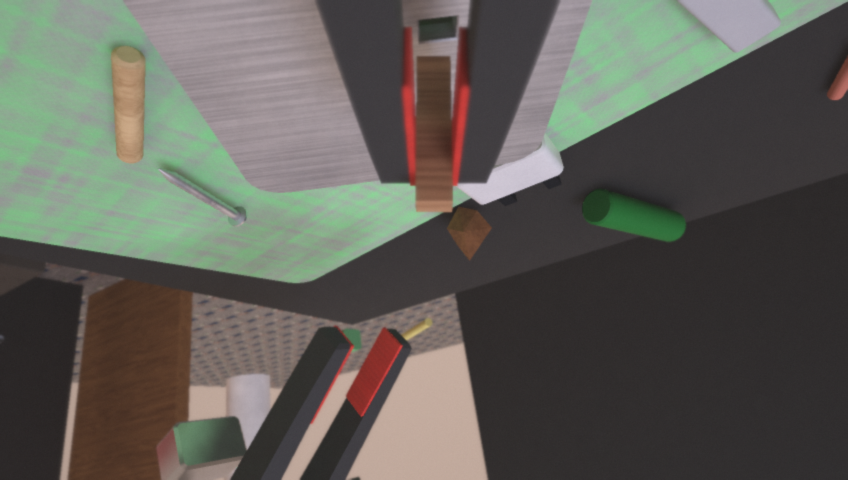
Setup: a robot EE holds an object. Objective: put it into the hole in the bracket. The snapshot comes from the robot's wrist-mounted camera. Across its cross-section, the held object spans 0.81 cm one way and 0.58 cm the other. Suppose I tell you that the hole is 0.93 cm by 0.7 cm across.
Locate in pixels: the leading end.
(433, 63)
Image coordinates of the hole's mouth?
(438, 30)
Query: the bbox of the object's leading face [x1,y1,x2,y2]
[416, 55, 450, 71]
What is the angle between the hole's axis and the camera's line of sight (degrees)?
45
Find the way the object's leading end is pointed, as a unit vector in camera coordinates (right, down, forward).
[0.00, -0.95, 0.32]
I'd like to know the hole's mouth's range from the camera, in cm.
13.3 cm
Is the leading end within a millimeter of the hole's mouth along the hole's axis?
no
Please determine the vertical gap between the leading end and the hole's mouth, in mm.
7.5
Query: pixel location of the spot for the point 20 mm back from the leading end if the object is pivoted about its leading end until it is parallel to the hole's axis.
(446, 131)
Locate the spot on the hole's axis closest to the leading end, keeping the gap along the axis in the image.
(443, 53)
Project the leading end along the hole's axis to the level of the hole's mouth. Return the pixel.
(429, 40)
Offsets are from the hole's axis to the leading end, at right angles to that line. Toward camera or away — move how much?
2.6 mm toward the camera.
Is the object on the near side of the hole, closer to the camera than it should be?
No
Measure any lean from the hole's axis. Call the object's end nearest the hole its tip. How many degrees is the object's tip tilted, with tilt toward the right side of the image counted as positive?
9°
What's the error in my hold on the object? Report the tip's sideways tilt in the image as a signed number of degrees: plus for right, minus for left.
9°
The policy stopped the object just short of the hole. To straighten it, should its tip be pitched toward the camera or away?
Its tip should be pitched away from the camera.
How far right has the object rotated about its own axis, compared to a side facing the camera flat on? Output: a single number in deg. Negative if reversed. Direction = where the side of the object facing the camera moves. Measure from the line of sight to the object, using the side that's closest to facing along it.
1
